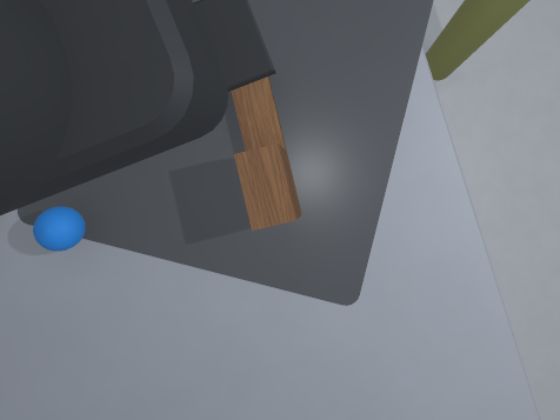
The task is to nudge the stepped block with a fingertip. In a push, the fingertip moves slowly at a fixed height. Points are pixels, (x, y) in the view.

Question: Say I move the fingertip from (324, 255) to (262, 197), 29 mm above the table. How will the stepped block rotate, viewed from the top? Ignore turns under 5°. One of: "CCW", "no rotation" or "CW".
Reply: CW
